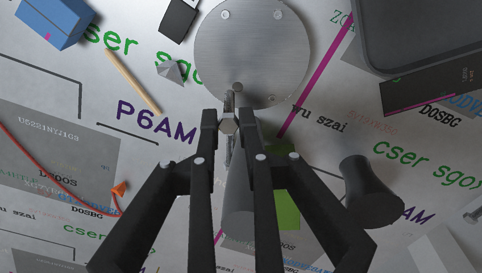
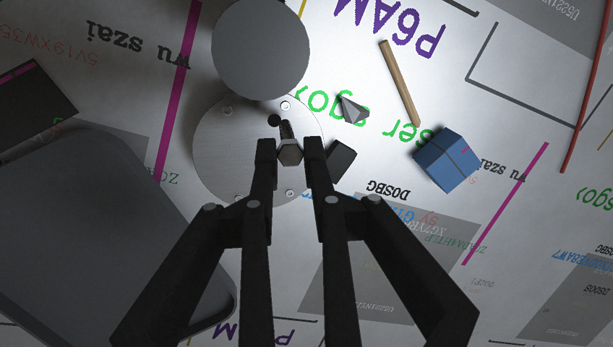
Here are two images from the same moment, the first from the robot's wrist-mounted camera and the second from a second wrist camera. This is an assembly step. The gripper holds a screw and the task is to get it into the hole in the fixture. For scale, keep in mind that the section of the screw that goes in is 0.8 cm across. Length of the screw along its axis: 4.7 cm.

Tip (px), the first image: (229, 93)
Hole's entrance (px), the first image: (237, 86)
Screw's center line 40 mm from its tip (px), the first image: (228, 120)
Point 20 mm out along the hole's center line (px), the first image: (235, 98)
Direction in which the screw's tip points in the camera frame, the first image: [-0.02, -0.57, 0.82]
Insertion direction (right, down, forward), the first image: [0.06, -0.58, 0.81]
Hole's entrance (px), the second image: (274, 120)
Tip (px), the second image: (285, 124)
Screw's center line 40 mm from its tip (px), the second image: (289, 150)
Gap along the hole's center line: 12.0 mm
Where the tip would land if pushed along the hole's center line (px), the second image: (282, 119)
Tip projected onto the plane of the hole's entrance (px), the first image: (231, 87)

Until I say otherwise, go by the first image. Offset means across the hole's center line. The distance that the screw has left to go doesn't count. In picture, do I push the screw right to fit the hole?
Yes

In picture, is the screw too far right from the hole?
No

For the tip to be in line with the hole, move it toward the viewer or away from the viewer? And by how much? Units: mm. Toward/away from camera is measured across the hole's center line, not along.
Toward, 1.6 mm

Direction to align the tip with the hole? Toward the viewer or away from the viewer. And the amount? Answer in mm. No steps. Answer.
Toward, 1.6 mm

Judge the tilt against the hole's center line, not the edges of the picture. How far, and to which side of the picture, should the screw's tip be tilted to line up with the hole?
4° to the right

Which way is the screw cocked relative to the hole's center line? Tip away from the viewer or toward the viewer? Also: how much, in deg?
Away, 1°

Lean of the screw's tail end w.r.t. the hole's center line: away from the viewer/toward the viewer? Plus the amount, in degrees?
Toward, 1°
